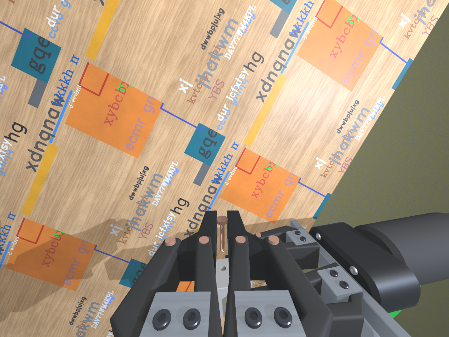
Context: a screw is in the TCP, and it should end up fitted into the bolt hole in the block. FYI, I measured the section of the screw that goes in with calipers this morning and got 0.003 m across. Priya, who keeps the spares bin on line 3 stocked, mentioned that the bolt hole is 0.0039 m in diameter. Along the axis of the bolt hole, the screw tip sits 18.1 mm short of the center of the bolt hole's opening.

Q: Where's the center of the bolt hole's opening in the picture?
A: [223, 268]
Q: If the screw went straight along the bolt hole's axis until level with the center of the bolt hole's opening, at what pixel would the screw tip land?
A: [222, 272]
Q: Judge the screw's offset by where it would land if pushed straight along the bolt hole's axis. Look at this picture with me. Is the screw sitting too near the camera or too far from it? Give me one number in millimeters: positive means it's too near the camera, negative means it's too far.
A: +4 mm
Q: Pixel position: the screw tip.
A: [222, 250]
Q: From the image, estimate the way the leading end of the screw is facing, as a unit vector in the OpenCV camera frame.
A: [0.00, 0.96, 0.27]
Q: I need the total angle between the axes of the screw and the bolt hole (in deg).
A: 0.0 deg
